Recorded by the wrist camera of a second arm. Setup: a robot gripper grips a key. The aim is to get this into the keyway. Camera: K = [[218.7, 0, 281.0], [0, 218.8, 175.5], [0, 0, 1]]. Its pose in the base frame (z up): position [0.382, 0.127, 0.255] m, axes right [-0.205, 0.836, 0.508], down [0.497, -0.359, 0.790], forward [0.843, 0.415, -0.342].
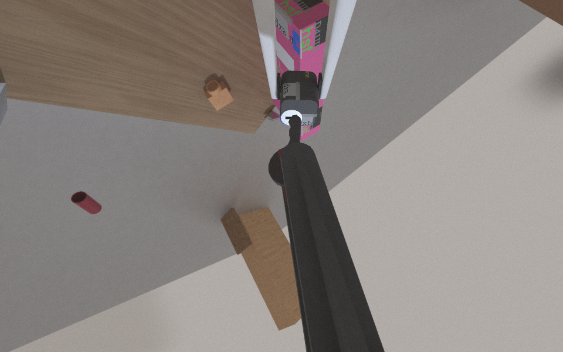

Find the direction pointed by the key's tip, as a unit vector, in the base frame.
[-0.01, 0.58, -0.81]
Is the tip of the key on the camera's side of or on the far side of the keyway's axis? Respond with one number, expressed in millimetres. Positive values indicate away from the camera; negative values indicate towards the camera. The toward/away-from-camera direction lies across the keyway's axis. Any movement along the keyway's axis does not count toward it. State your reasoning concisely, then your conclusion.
Tip at (294, 116), keyway at (291, 117)
Gap along the axis ≈ 6.8 mm
Pushed straight in, it lands at (294, 108)
Its miss has a component of 9.9 px towards the camera
Scale that way ≈ 1.22 px/mm
Offset = 9.9 / 1.22 = 8.1 mm
=> -8.1
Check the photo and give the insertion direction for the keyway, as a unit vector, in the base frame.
[0.00, 0.54, -0.84]
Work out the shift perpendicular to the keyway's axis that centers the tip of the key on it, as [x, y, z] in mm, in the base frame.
[8.3, 0.0, 0.0]
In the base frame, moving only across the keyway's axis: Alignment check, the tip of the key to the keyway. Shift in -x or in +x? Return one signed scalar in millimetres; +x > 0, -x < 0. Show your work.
Move right ≈ -2.0 mm, along [-0.25, 0.81, 0.53]
Move away from the camera ≈ 8.1 mm, along [0.97, 0.21, 0.14]
x: -2.0 × -0.25 + 8.1 × 0.97 = 8.4 mm
=> 8.4
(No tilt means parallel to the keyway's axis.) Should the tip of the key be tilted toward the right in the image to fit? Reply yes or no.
no
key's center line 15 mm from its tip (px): (293, 135)
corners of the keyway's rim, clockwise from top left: (285, 116), (297, 116), (297, 119), (285, 119)
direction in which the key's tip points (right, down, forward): [0.08, -0.86, 0.51]
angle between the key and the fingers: 14 degrees
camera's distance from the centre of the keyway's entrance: 14.4 cm
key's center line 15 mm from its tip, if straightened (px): (294, 135)
